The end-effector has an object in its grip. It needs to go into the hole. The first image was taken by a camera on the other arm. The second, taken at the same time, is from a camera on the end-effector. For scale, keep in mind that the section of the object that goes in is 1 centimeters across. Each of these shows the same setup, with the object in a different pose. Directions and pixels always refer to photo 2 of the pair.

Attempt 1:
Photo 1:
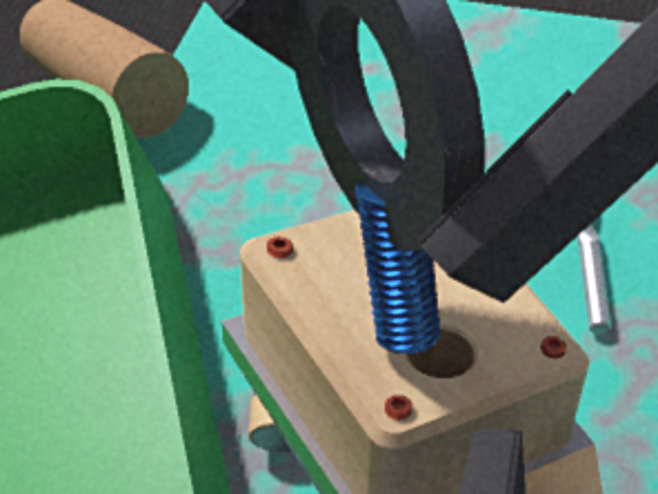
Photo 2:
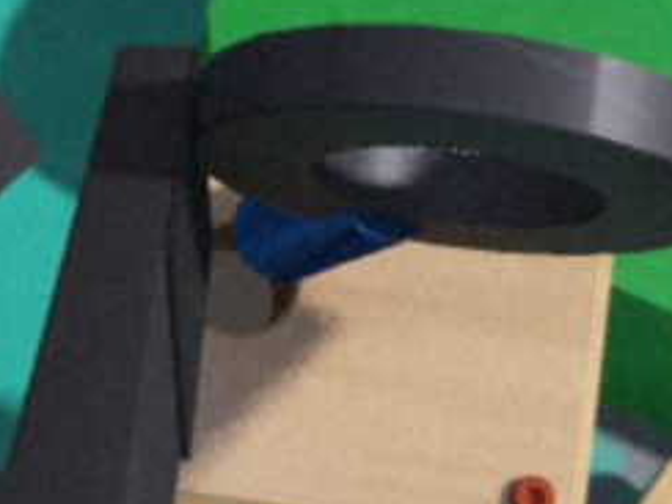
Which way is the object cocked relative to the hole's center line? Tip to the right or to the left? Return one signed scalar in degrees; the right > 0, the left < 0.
-13.7
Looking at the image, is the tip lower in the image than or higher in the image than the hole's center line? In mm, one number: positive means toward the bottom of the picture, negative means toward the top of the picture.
-3.9
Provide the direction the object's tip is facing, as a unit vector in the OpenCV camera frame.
[-0.42, 0.23, 0.88]

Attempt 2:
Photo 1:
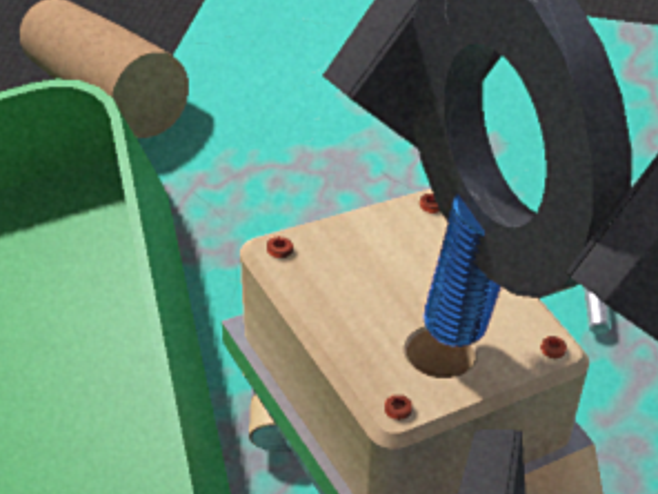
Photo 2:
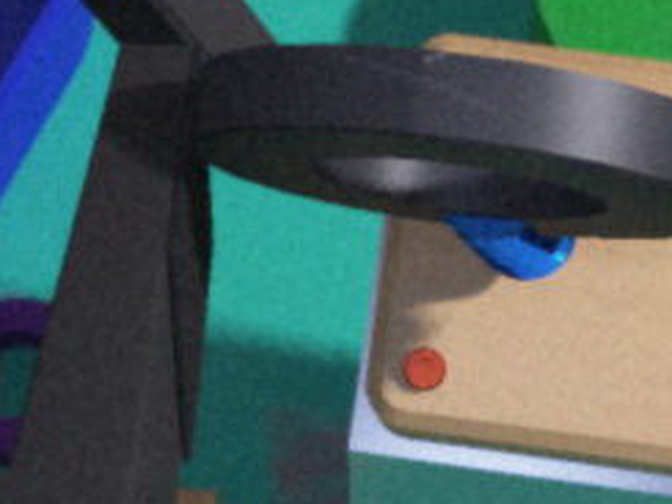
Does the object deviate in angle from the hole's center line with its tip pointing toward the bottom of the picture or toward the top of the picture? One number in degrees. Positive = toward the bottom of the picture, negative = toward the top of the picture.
-0.2
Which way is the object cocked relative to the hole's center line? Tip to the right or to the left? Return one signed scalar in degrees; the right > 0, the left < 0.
8.3
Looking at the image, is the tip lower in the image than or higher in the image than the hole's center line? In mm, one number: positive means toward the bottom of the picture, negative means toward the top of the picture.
2.3
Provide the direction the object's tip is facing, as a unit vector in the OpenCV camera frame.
[0.17, 0.24, 0.96]

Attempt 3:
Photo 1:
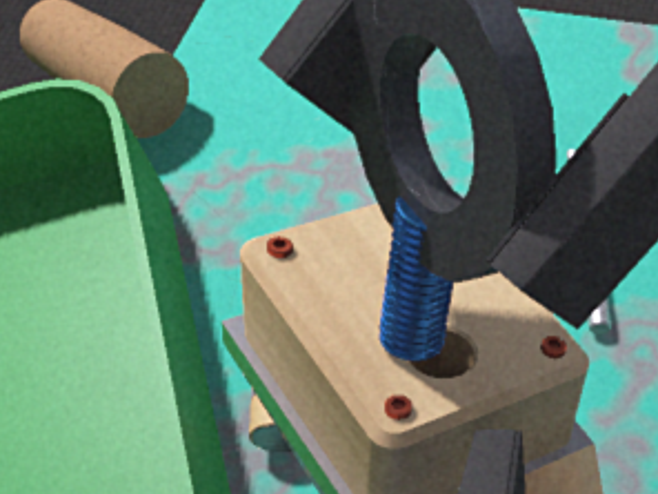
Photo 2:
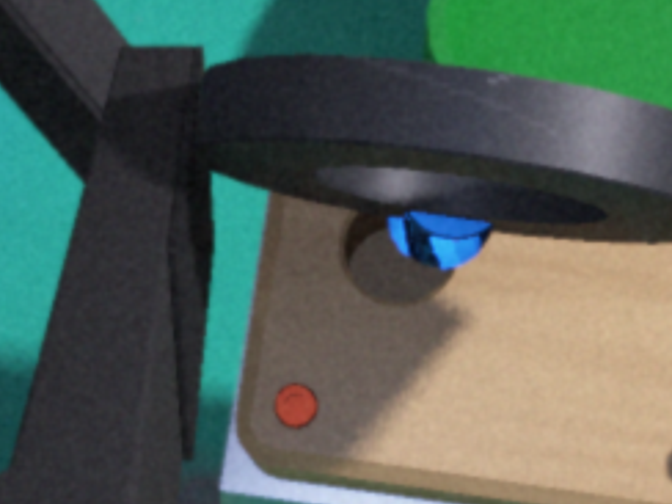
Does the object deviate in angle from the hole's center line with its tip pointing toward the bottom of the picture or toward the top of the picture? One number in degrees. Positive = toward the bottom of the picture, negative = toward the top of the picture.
-4.3
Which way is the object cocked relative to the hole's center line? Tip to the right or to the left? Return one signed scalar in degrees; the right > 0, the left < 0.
-1.2
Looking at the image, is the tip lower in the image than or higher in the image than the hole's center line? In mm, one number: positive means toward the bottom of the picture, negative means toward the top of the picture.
-2.8
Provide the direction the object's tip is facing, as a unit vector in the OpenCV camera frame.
[-0.04, 0.20, 0.98]

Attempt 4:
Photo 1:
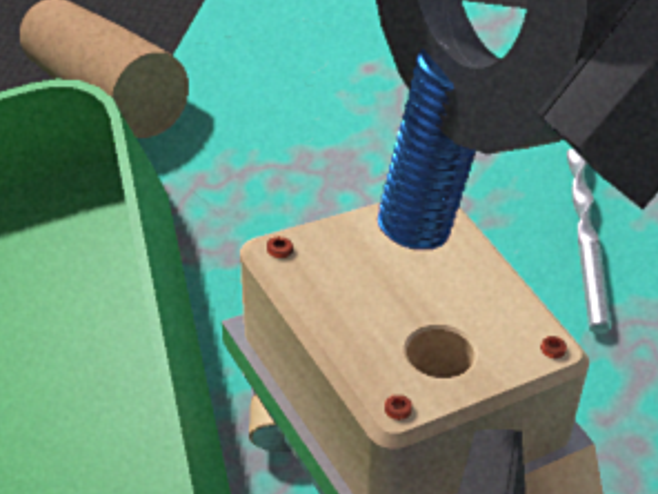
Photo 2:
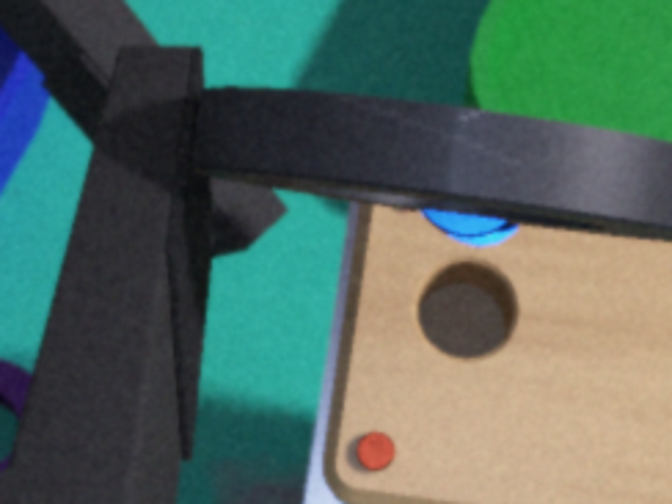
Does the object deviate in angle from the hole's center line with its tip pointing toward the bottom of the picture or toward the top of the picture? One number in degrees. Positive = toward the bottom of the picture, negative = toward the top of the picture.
-7.4
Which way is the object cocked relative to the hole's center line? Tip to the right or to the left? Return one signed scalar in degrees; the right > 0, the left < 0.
4.2
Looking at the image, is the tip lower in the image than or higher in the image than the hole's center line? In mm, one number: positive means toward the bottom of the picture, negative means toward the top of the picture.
-7.4
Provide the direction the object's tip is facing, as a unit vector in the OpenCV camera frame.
[0.05, 0.12, 0.99]

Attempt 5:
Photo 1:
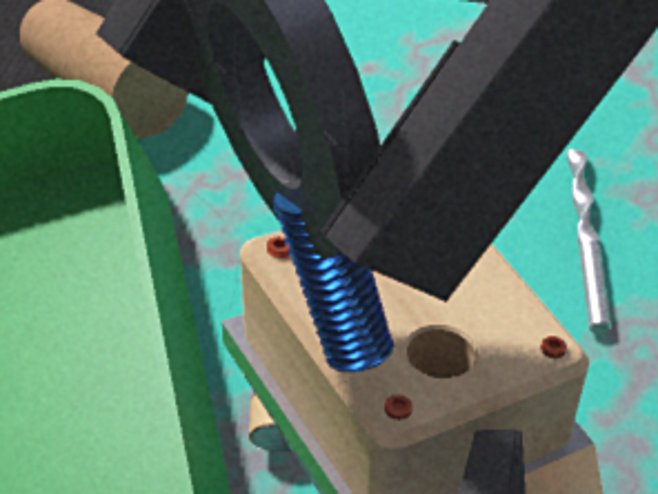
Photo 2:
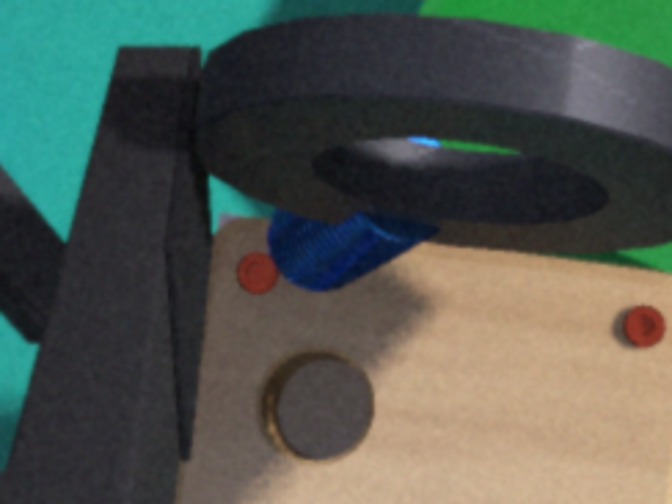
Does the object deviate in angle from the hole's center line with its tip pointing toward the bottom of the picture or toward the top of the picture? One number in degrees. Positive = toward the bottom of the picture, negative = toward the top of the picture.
4.9
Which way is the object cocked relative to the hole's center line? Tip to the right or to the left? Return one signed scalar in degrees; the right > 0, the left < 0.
-20.9
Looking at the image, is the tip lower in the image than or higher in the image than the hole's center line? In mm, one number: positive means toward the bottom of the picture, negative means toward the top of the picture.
-14.7
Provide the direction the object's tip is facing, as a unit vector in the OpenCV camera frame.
[-0.33, 0.27, 0.90]
